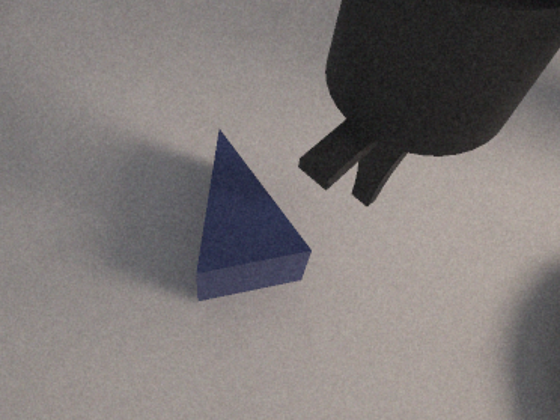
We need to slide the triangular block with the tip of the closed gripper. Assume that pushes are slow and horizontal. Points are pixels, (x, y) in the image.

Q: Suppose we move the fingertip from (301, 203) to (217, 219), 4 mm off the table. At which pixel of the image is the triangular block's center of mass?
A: (240, 229)

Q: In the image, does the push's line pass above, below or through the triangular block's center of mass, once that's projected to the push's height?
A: Above it

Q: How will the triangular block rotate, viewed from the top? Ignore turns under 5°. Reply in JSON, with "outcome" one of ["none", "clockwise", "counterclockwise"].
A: {"outcome": "counterclockwise"}
